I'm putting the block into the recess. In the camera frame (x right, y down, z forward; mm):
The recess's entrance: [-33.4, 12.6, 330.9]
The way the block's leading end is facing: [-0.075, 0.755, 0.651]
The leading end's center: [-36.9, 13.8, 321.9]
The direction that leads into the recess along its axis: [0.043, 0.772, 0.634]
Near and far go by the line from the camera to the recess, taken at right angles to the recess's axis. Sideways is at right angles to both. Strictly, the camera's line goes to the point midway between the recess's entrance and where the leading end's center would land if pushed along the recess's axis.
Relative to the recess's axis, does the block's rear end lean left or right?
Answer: Right

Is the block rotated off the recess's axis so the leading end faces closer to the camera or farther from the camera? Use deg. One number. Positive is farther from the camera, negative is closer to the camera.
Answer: 3

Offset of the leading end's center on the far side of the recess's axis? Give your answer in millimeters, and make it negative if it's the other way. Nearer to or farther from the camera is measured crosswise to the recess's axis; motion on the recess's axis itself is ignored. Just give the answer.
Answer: -6.9

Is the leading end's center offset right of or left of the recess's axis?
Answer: Left
